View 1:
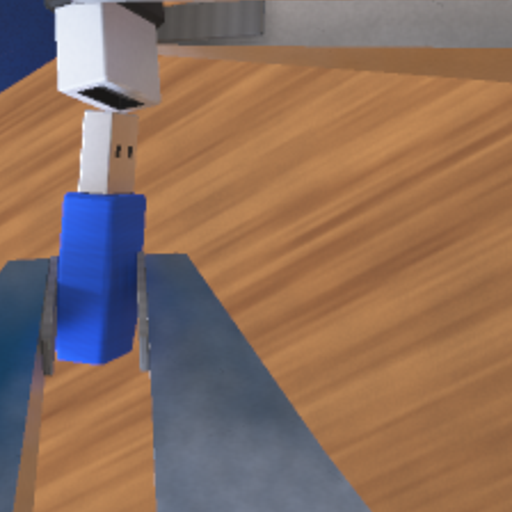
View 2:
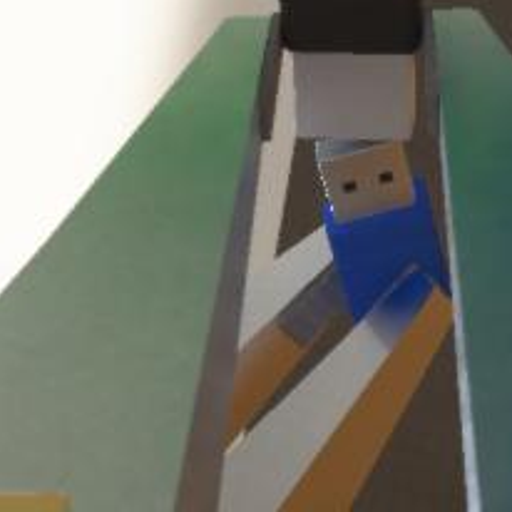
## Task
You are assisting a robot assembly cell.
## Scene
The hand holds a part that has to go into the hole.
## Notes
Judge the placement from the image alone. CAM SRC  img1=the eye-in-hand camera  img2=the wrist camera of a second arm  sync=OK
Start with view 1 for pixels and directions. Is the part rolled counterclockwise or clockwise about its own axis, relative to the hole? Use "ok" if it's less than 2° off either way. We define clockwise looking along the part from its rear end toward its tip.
clockwise
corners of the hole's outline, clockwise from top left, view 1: (75, 92), (102, 85), (146, 104), (119, 111)
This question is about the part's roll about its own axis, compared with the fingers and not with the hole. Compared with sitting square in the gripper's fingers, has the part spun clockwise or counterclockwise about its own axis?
counterclockwise
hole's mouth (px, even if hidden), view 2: (356, 126)
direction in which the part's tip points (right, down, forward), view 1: [0.07, -0.99, 0.09]
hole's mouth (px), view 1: (111, 98)
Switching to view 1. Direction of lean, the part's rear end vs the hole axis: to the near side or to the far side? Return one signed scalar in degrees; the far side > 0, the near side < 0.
16
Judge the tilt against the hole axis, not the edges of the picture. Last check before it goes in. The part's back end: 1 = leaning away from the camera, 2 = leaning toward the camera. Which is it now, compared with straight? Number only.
1
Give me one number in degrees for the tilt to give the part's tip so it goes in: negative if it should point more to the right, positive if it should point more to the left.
+7°
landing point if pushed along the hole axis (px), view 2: (356, 126)
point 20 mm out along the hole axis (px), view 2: (360, 255)
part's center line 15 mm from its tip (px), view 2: (379, 220)
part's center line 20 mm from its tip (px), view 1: (102, 248)
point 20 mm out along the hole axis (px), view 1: (118, 231)
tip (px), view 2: (357, 140)
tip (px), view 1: (112, 112)
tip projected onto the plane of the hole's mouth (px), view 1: (111, 98)
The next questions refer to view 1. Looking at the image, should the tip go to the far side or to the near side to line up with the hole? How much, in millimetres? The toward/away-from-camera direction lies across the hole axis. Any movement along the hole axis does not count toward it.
0.0 mm
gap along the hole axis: 2.2 mm
